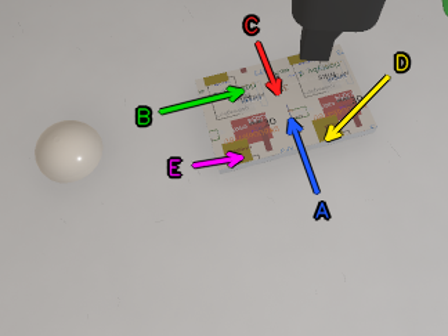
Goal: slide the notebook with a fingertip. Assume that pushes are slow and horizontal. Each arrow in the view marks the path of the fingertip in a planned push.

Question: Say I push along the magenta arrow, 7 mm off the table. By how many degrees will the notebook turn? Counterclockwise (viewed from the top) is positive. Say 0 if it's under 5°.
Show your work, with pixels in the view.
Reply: The push goes from (194, 165) to (240, 157).
In the view, it goes mostly right.
The center of mass is at (283, 105).
The push's line passes below the center of mass.
Pushing right, below the center of mass, turns it counterclockwise.
Answer: 12
